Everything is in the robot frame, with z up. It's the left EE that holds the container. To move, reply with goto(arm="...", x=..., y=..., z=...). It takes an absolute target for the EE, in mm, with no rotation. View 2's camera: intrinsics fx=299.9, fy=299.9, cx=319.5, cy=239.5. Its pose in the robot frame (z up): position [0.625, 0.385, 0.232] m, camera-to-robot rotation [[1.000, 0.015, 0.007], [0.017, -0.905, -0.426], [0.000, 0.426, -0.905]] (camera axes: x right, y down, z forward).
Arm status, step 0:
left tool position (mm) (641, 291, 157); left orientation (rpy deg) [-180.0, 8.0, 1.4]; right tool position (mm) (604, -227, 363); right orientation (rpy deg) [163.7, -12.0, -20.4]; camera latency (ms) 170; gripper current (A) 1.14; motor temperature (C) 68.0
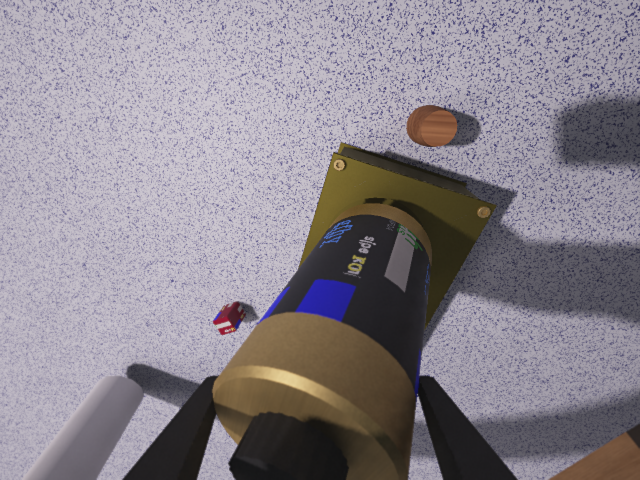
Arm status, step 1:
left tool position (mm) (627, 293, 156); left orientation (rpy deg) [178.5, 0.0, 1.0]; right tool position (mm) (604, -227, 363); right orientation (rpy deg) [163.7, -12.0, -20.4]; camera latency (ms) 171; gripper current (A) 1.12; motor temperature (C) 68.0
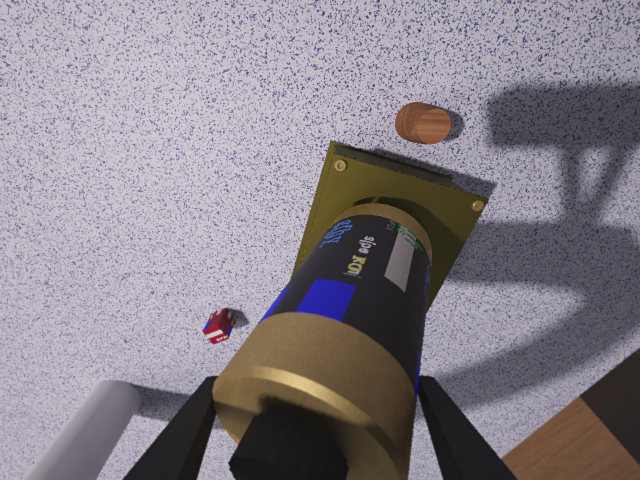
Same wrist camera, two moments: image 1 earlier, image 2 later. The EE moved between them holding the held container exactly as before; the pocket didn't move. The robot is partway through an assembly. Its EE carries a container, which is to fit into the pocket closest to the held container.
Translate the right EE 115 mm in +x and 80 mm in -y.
goto(arm="right", x=719, y=-307, z=363)

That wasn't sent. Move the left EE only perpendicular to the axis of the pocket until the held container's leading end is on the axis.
goto(arm="left", x=628, y=291, z=156)

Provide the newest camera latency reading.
171 ms
